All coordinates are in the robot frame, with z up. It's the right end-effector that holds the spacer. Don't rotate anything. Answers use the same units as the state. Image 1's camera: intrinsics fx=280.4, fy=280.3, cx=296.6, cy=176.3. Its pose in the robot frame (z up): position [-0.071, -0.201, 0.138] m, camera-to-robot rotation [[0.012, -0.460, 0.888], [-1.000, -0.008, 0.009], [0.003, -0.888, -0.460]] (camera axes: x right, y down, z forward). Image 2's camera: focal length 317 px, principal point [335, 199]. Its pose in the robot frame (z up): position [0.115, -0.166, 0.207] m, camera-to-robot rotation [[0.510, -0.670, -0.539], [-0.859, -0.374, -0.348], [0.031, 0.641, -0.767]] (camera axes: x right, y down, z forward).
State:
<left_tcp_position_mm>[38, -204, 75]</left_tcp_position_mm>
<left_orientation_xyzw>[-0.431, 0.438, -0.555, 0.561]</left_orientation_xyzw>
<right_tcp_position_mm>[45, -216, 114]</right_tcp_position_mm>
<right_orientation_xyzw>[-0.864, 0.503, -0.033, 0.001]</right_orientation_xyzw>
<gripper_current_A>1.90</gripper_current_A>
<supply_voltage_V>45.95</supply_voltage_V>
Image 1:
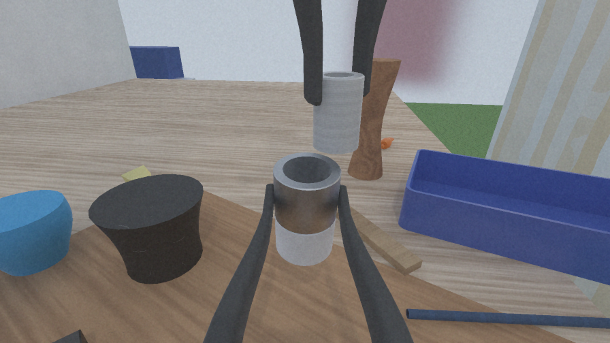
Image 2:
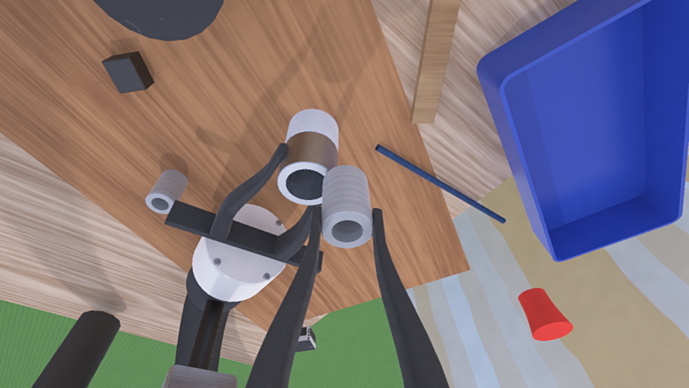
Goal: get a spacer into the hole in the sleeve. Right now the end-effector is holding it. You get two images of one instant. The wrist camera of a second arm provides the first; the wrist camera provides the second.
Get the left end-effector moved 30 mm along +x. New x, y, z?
[68, -204, 75]
